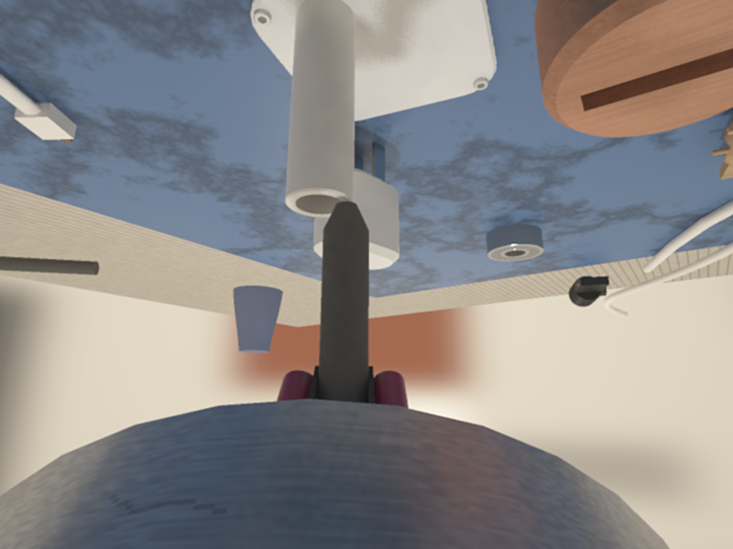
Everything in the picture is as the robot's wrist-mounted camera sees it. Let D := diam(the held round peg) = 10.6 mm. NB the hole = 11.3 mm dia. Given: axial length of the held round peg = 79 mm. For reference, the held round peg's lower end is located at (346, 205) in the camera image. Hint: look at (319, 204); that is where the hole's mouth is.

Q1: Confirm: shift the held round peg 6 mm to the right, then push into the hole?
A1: No. That move goes the wrong way. Move the held round peg 6 mm to the left. Then push it straight in.

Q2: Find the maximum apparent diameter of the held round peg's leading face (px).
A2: 22

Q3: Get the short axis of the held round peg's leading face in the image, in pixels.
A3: 9

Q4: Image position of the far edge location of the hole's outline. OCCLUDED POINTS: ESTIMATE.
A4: (320, 214)

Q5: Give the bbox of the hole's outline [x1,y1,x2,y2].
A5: [295, 194, 343, 214]

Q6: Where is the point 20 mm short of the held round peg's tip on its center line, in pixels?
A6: (345, 289)

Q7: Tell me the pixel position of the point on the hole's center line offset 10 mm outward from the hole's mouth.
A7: (318, 245)

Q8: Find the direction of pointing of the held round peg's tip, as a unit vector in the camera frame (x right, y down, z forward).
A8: [0.00, -0.96, 0.26]

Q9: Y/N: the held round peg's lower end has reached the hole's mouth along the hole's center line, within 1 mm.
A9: Yes

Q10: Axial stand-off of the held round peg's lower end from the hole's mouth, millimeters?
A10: 0 mm

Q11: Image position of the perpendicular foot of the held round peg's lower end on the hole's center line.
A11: (319, 205)

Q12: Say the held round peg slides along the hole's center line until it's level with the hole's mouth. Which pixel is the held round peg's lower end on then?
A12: (346, 205)
